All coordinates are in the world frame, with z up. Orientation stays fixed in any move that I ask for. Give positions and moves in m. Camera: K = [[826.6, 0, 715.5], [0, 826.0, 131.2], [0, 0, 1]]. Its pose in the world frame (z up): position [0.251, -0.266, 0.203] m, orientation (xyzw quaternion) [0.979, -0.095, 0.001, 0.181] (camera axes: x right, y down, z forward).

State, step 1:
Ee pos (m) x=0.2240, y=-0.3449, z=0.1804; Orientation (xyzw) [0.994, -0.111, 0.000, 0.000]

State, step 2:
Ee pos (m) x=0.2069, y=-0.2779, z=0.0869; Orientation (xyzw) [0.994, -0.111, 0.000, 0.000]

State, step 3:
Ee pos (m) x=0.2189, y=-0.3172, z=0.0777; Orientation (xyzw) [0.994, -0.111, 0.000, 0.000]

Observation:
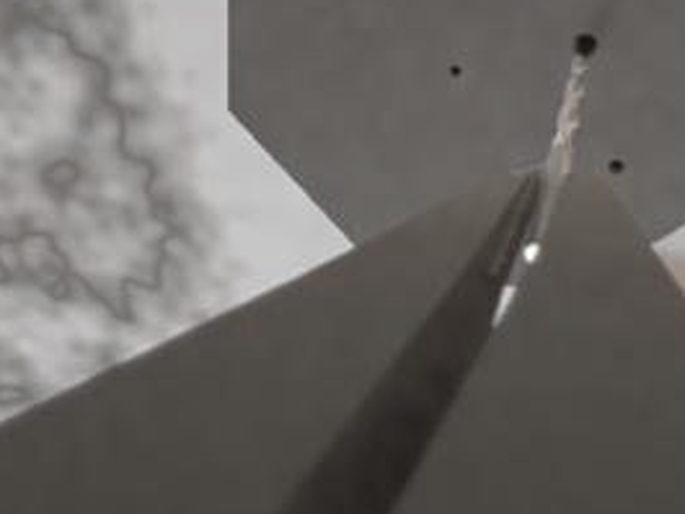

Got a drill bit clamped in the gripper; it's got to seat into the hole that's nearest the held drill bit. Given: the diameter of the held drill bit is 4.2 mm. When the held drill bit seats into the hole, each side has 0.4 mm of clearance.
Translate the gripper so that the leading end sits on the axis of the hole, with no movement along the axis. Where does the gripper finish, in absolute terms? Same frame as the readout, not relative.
x=0.2197, y=-0.3147, z=0.0777
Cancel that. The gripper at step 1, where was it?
x=0.2240, y=-0.3449, z=0.1804
